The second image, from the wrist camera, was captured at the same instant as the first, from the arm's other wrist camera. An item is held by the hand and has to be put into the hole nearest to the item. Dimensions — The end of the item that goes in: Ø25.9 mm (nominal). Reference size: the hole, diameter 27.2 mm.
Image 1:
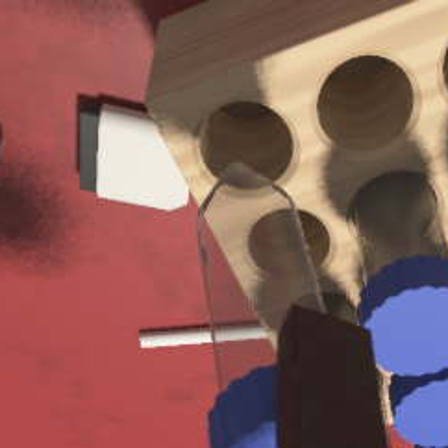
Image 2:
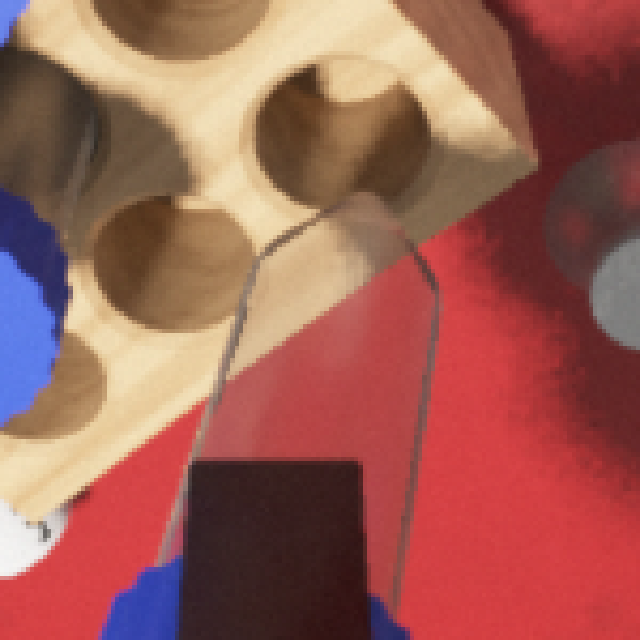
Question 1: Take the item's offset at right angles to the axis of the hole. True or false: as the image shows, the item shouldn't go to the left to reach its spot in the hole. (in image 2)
False
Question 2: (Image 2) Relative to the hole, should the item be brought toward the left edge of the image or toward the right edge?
It should be brought toward the left edge.
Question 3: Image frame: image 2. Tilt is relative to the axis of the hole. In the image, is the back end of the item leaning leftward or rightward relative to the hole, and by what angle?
Leftward, 7.4°
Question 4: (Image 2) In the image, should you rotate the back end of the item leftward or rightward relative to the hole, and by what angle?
Rightward, 7.4°
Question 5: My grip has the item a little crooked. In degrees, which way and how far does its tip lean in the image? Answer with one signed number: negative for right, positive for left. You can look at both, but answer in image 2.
-7.4°
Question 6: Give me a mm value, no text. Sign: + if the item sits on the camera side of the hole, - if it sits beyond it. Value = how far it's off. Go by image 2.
-2
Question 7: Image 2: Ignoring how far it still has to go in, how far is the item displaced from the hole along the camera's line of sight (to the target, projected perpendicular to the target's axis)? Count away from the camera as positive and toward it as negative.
+2 mm
